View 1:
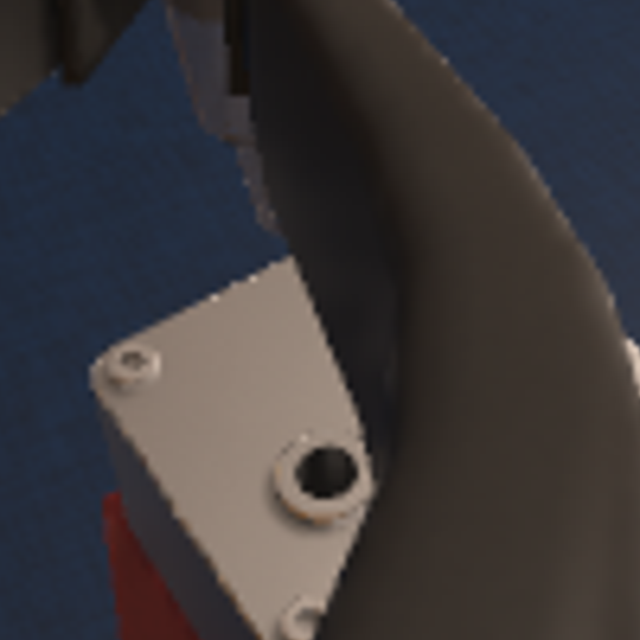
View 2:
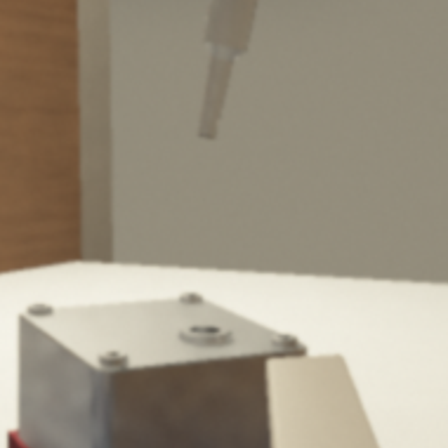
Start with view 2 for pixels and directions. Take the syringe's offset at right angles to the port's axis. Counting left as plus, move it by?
-1.2 mm

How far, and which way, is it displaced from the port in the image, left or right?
1.2 mm left

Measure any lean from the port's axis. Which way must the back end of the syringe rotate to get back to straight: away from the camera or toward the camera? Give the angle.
Away from the camera, 3.7°

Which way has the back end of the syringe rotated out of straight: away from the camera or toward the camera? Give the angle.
Toward the camera, 3.7°

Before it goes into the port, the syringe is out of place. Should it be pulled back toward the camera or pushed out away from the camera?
Pushed out

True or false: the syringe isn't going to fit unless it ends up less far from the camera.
False

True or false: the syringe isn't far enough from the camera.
True

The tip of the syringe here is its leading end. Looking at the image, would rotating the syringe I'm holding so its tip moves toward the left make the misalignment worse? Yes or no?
Yes

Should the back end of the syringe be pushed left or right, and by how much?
Left, 9.6°

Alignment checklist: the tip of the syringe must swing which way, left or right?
right
